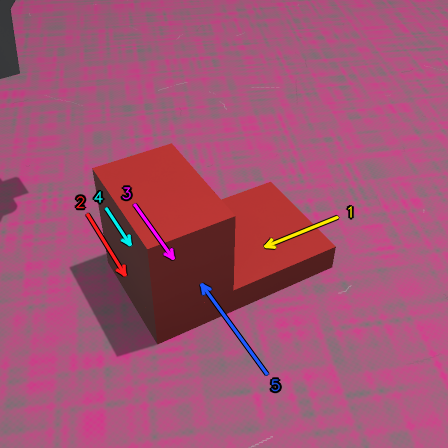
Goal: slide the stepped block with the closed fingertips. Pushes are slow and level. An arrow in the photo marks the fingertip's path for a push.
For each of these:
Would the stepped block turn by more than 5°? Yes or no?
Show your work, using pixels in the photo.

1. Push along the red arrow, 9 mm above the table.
Center of mass: (190, 241)
Path: (87, 214) to (124, 274)
Looking along the push, its line passes 28 mm right of the center of mass.
Pushing on the right turns it counterclockwise.
Answer: Yes
